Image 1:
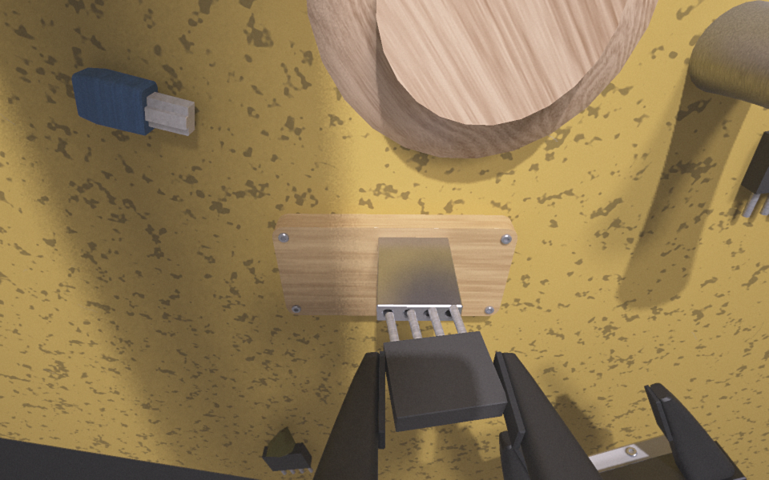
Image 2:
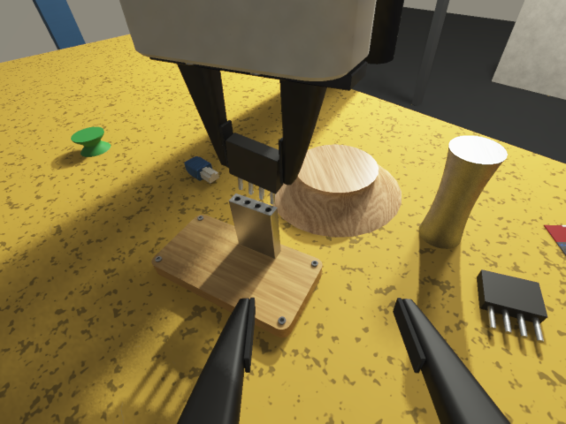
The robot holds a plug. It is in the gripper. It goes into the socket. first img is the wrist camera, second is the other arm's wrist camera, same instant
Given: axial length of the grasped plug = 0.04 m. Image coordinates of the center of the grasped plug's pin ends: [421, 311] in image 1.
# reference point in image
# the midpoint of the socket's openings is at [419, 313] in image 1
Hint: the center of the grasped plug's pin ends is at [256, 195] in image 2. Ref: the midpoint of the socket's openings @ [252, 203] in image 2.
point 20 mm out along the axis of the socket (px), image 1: [423, 357]
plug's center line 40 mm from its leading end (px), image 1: [451, 417]
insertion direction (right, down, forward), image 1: [0.00, -0.60, 0.80]
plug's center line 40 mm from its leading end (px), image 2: [255, 146]
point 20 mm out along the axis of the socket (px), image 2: [248, 179]
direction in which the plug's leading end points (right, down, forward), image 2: [-0.05, 0.63, 0.78]
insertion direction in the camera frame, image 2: [0.05, 0.72, 0.69]
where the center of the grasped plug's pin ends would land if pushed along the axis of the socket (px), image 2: [256, 199]
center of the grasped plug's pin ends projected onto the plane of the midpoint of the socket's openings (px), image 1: [420, 304]
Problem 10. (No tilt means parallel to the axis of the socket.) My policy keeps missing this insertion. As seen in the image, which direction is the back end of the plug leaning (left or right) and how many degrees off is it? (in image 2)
Right, 5 degrees
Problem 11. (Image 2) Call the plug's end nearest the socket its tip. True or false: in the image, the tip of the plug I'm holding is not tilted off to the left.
False
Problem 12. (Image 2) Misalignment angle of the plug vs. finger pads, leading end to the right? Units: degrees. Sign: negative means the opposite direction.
-9
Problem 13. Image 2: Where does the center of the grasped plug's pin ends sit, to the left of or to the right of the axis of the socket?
right
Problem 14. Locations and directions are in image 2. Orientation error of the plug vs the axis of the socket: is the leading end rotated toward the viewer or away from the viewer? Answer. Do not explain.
away
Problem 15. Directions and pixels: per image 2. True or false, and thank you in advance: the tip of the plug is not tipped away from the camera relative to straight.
False
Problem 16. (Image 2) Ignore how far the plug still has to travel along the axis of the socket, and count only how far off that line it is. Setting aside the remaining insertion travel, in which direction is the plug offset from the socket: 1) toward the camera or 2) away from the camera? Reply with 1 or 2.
2
